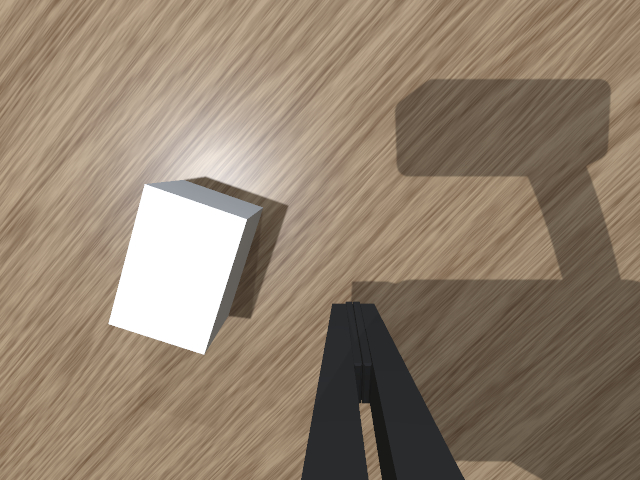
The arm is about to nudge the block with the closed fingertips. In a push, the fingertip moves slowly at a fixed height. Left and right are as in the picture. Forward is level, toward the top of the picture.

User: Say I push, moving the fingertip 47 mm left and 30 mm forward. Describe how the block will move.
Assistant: It slides, and turns counterclockwise by about 35° (seen from above).
